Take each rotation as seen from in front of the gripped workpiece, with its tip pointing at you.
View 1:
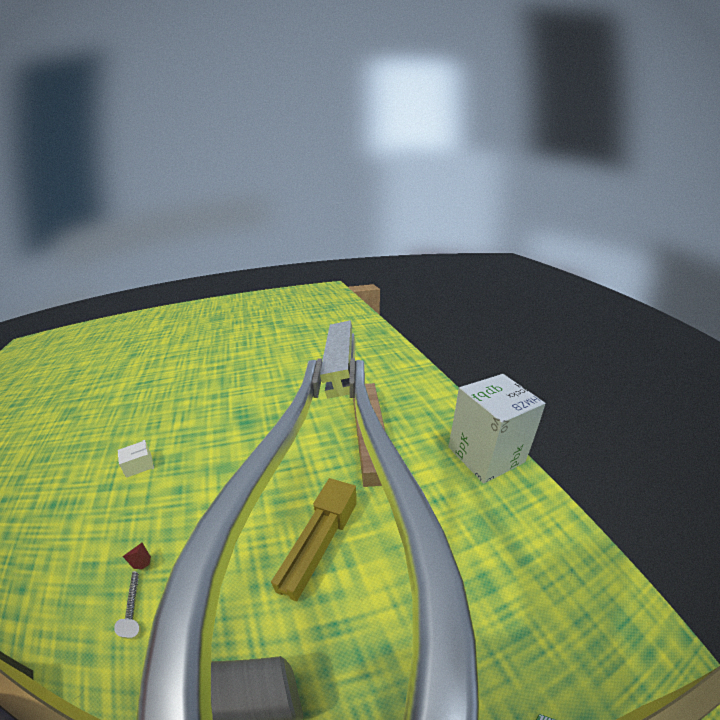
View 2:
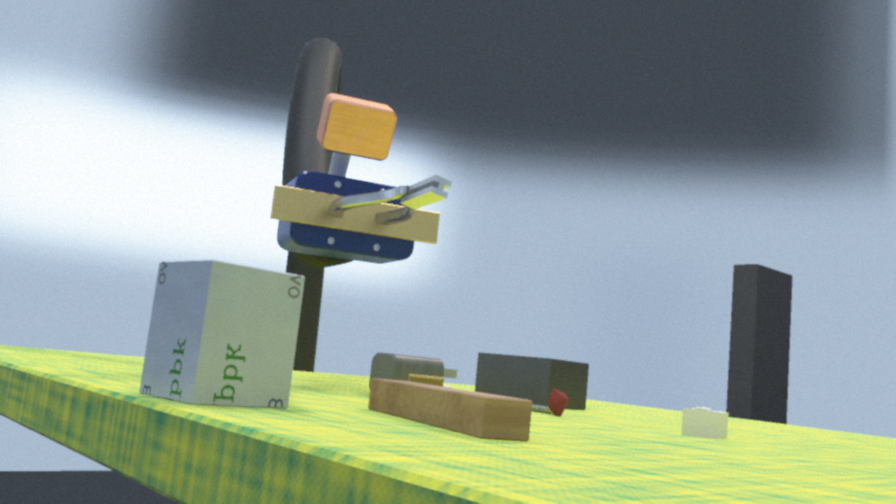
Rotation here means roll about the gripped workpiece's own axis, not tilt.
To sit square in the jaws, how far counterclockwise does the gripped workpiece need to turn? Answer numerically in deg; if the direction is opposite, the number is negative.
+13
